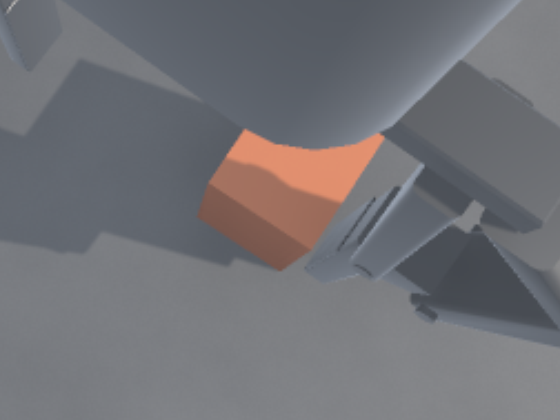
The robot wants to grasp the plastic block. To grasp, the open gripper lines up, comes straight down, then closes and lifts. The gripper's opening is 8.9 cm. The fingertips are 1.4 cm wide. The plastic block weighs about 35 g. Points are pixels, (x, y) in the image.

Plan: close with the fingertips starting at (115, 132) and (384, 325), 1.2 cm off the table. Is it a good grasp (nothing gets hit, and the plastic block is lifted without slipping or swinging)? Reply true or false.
true
